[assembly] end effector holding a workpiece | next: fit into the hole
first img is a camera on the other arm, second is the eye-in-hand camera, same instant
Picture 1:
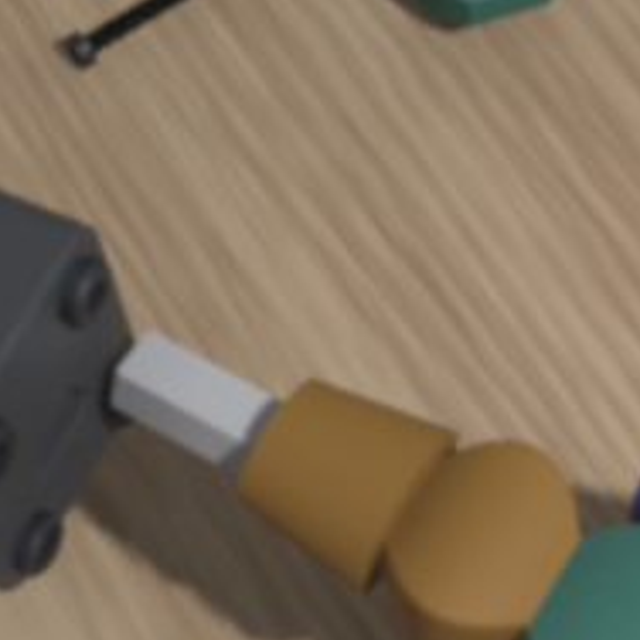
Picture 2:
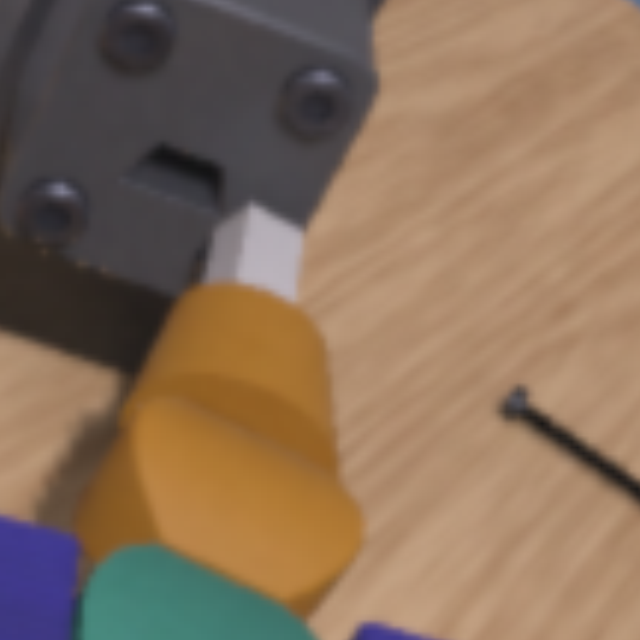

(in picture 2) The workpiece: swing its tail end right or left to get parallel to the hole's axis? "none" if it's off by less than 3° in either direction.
right
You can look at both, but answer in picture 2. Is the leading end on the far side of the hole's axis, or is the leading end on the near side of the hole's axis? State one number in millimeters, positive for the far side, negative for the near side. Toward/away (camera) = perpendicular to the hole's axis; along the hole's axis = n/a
4
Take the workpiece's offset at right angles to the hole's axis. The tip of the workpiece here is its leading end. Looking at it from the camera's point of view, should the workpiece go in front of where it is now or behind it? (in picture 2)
front
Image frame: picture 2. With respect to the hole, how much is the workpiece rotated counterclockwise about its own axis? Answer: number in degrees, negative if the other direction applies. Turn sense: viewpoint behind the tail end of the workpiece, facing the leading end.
-4
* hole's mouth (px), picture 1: (62, 424)
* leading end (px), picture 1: (133, 360)
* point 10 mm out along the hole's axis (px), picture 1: (155, 464)
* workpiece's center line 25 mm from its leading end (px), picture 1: (353, 482)
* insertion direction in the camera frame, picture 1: [-0.91, -0.38, 0.15]
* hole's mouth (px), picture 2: (181, 176)
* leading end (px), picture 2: (267, 232)
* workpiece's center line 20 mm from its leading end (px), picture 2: (244, 366)
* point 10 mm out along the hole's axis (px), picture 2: (177, 237)
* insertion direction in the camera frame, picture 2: [-0.02, -0.41, 0.91]
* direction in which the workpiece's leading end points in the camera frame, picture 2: [0.08, -0.41, 0.91]
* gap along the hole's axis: 3 mm
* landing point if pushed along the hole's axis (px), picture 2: (266, 217)
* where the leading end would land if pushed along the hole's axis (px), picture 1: (110, 350)
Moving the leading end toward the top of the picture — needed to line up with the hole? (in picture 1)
no
